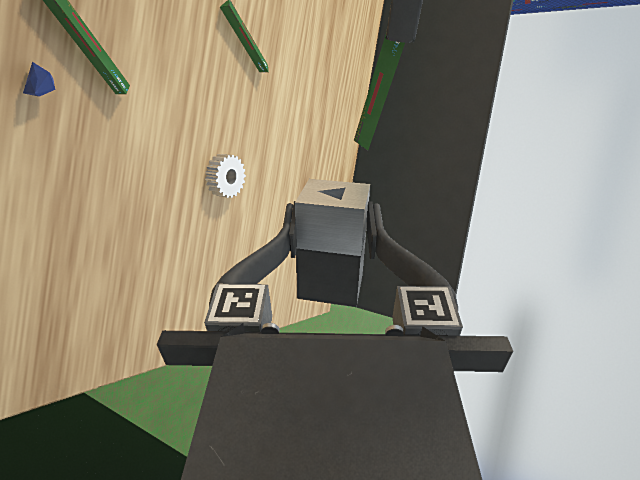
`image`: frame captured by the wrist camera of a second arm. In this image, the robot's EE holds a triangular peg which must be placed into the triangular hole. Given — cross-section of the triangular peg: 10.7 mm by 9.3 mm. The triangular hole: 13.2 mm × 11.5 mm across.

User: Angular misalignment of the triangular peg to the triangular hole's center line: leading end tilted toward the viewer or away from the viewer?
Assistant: Away

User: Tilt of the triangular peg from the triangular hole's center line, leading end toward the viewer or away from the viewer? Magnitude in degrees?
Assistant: Away, 16.3°

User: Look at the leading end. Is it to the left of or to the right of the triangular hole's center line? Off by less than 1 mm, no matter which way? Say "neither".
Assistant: Right

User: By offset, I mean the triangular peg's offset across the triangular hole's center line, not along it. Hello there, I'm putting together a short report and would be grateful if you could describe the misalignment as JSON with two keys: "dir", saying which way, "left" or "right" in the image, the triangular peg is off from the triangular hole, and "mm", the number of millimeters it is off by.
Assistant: {"dir": "right", "mm": 12.6}

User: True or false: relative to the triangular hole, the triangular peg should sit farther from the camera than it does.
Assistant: False

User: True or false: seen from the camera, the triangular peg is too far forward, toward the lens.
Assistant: False
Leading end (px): x=364, y=144
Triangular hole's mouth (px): x=334, y=192
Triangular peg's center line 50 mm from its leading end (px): x=393, y=54
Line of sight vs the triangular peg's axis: 58.1°
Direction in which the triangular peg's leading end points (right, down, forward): [-0.19, 0.67, 0.72]
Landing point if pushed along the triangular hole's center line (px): x=363, y=147
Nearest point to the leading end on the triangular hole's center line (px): x=334, y=188
